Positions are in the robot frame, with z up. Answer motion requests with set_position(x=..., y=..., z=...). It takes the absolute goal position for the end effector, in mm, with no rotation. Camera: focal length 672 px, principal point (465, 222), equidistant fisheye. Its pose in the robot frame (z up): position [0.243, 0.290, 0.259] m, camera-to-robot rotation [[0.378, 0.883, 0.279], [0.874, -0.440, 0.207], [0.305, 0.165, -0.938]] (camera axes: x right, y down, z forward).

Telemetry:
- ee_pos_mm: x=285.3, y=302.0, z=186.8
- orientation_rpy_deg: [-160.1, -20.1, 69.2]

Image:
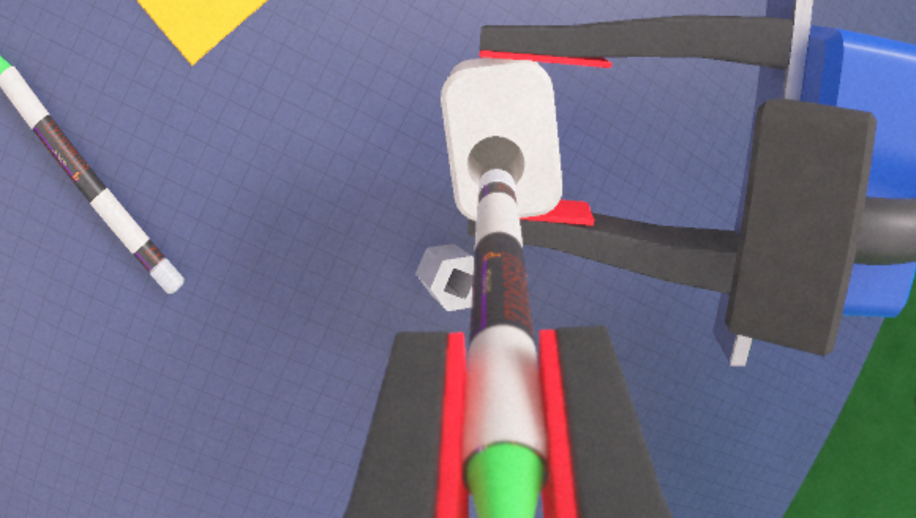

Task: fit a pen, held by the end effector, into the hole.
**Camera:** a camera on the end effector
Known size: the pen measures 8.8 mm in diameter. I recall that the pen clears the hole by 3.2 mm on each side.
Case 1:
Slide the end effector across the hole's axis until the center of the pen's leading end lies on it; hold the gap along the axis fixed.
set_position(x=282.9, y=302.9, z=187.1)
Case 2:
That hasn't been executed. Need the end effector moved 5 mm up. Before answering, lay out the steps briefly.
Now at x=285.3, y=302.0, z=186.8
Move by x=0.0, y=0.0, z=5.0
x: 285.3 + 0.0 = 285.3
y: 302.0 + 0.0 = 302.0
z: 186.8 + 5.0 = 191.8
Answer: set_position(x=285.3, y=302.0, z=191.8)
